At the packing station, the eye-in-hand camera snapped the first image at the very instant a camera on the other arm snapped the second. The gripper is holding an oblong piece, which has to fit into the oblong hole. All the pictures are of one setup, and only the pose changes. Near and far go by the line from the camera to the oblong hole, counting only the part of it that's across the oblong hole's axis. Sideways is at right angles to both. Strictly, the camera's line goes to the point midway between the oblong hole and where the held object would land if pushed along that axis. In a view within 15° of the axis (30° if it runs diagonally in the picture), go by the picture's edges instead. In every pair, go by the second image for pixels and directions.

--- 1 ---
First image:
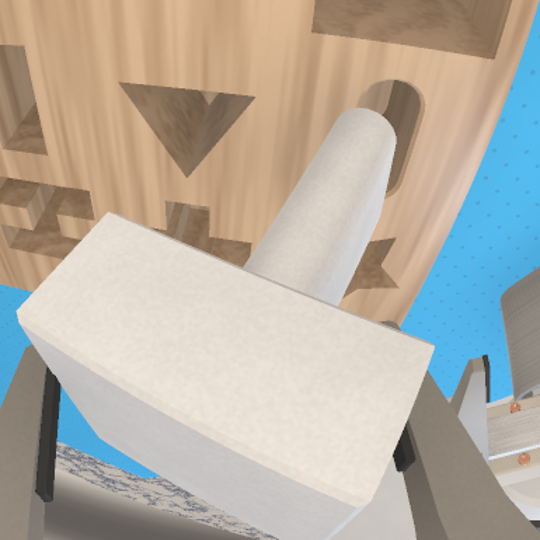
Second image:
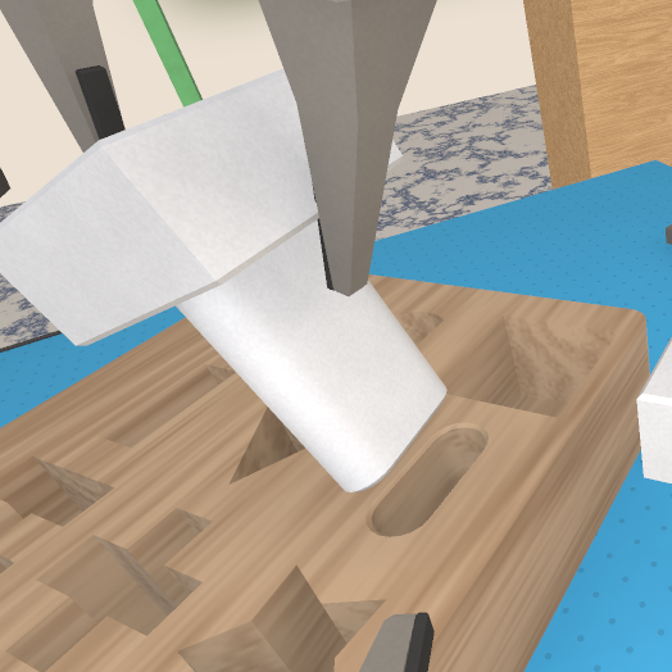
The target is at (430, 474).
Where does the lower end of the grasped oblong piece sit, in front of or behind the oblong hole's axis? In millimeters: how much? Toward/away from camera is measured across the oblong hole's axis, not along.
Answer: 4.7 mm behind

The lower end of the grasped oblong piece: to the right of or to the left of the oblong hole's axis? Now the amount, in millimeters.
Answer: 3.5 mm left

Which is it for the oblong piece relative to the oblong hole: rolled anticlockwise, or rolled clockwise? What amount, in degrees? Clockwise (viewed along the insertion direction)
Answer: 4° anticlockwise

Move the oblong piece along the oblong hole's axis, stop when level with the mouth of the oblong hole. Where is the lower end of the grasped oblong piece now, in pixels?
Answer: (413, 468)

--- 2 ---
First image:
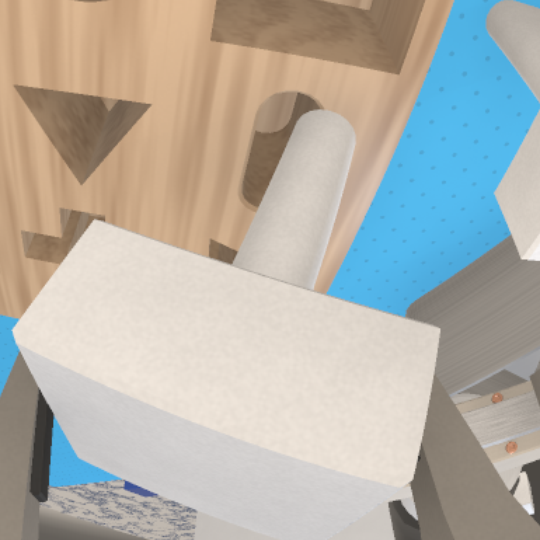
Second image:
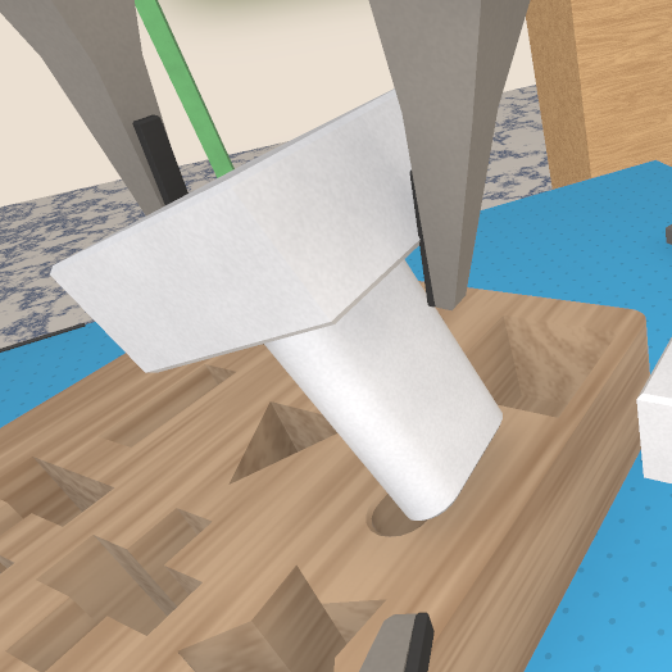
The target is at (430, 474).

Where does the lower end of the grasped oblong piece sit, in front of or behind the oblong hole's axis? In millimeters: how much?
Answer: 5.5 mm in front

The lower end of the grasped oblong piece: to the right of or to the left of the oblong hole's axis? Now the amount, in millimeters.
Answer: 7.4 mm right

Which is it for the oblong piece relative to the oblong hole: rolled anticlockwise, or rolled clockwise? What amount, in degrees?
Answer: 6° anticlockwise

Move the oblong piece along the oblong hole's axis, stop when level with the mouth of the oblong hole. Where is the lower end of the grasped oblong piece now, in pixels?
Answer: (464, 477)

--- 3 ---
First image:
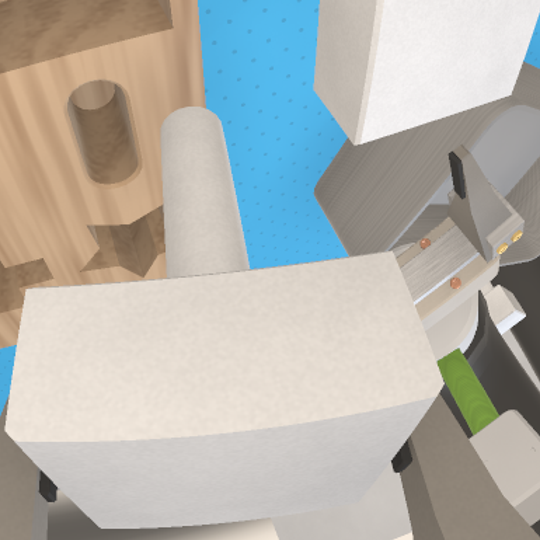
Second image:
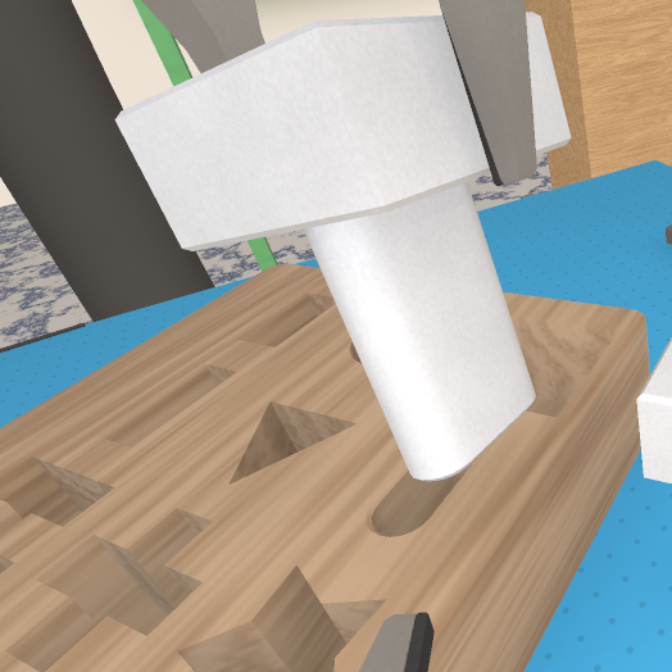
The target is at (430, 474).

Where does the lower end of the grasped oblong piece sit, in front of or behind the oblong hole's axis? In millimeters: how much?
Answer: 13.6 mm in front

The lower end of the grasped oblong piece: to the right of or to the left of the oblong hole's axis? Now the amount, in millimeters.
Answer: 13.4 mm right

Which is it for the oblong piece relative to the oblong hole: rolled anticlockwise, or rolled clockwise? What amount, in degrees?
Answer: 2° clockwise

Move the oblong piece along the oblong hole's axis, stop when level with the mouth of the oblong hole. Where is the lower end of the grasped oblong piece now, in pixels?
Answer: (495, 490)

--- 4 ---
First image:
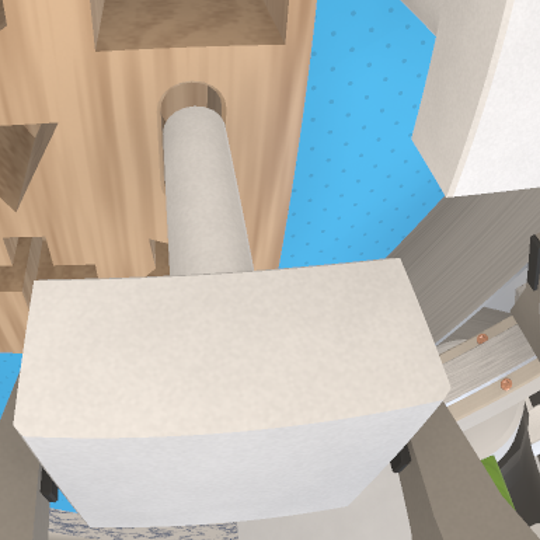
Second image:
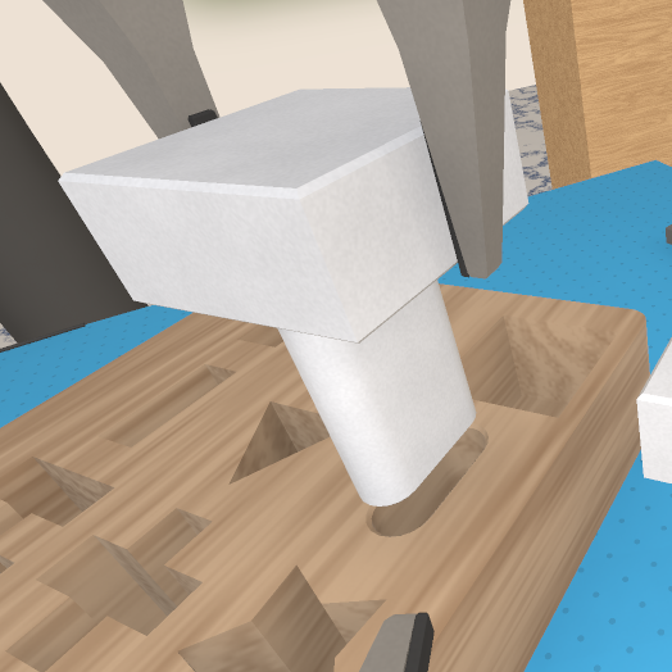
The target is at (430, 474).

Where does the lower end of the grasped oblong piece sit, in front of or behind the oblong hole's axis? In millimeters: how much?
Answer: 0.0 mm

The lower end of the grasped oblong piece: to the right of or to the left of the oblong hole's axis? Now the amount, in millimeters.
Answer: 0.0 mm

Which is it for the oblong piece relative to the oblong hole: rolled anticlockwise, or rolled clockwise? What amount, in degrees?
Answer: 0°

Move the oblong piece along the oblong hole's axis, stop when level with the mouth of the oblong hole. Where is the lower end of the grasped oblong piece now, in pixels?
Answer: (430, 474)

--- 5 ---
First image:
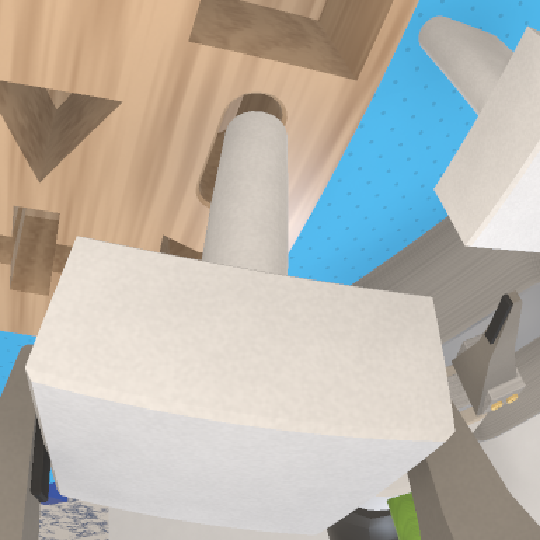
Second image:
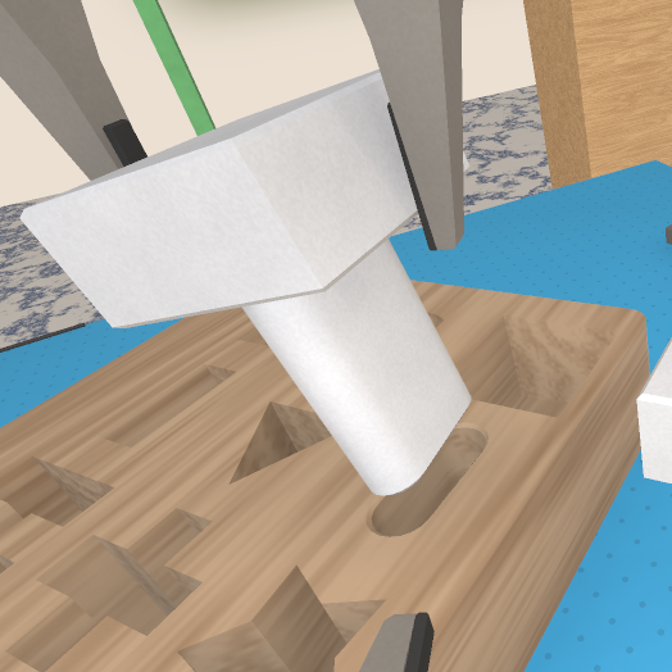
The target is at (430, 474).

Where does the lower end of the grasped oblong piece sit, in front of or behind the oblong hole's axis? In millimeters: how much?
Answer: 1.5 mm behind

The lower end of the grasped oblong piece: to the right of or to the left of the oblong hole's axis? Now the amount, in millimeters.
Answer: 1.6 mm right

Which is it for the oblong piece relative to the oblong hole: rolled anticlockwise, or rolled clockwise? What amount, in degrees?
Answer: 8° anticlockwise

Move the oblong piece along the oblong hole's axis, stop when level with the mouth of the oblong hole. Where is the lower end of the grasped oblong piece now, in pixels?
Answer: (435, 468)

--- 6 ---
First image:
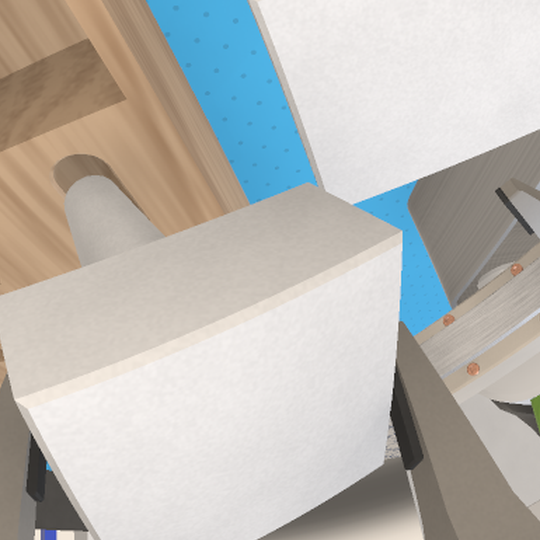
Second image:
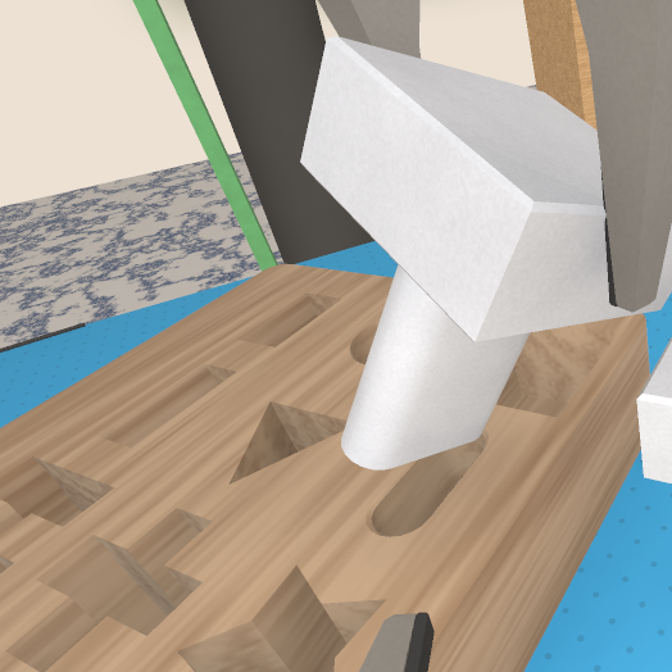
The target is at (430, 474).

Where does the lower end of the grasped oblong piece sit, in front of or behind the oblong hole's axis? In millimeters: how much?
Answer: 0.1 mm behind

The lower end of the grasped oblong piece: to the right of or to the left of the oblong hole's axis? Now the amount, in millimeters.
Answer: 0.1 mm left

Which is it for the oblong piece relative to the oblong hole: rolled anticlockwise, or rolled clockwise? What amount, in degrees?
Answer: 19° clockwise

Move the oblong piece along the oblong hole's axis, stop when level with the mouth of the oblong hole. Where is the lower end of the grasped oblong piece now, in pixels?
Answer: (430, 474)
